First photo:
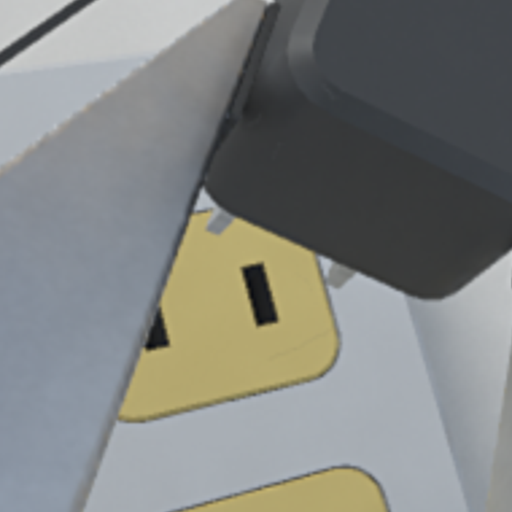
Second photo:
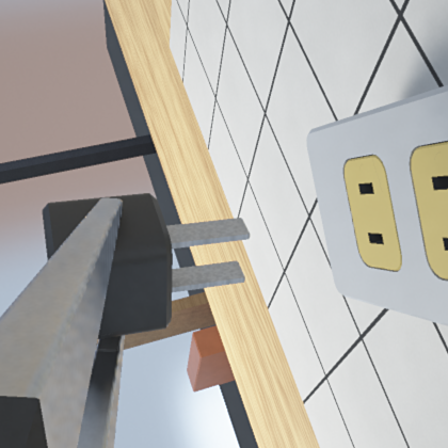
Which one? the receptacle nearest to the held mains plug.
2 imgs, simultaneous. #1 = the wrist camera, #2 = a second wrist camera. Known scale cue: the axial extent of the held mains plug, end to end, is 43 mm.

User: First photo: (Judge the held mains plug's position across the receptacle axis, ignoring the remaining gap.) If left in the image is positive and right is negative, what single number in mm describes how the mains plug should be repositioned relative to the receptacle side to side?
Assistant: +0.8 mm

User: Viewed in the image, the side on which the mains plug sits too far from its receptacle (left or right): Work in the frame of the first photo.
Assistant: Right

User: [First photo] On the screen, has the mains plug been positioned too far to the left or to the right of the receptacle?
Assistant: It has been positioned too far to the right.

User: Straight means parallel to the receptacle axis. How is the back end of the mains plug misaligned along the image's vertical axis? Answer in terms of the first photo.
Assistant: Tilted up

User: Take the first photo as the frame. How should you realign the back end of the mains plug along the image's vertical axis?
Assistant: Tilt it down

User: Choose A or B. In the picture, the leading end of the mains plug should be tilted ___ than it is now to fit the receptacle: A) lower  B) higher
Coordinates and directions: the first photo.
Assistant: B

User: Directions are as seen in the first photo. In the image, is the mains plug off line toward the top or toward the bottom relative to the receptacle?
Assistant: Toward the bottom

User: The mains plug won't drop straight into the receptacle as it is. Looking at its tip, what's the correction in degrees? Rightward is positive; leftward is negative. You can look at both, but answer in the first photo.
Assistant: +6°

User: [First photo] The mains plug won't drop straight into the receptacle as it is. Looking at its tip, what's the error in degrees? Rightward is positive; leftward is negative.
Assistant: -6°

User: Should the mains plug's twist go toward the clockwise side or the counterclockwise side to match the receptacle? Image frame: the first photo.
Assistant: counterclockwise

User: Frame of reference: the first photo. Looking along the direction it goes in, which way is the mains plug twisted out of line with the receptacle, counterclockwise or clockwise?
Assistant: It's twisted 35° clockwise out of line.
